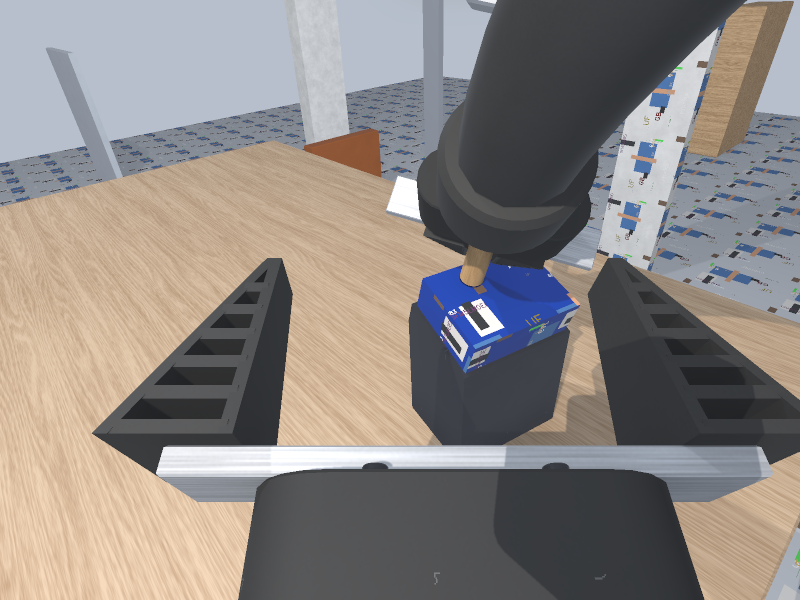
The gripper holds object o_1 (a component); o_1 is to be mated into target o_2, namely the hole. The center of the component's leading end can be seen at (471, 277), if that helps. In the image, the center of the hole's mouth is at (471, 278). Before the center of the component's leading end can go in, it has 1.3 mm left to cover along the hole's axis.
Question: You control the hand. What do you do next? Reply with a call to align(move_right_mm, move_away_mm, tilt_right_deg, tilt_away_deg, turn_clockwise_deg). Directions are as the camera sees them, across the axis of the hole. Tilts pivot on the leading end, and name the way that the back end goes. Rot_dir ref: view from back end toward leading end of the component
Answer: align(0.0, 0.2, 0, 0, 0)
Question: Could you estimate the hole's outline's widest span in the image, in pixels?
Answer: 25
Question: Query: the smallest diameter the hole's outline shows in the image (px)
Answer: 17
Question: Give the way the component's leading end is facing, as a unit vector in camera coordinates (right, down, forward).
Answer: [-0.10, 0.65, 0.76]
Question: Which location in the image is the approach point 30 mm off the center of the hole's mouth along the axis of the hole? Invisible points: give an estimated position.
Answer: (481, 248)
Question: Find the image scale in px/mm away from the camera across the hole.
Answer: 1.0
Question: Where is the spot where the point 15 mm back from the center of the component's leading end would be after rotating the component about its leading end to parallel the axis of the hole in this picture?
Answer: (476, 262)
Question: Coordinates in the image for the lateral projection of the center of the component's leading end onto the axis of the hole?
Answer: (471, 277)
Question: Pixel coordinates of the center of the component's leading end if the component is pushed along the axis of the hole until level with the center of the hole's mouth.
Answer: (471, 278)
